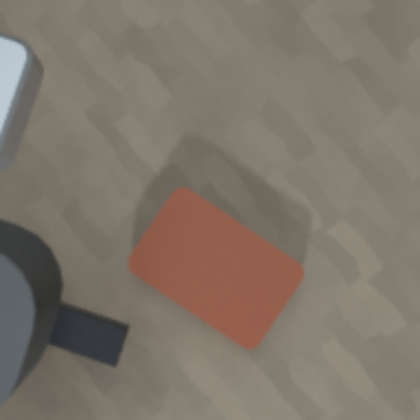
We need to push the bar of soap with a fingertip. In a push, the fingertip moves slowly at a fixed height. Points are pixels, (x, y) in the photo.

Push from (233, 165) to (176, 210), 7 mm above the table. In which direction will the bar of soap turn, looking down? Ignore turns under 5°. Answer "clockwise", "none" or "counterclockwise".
counterclockwise
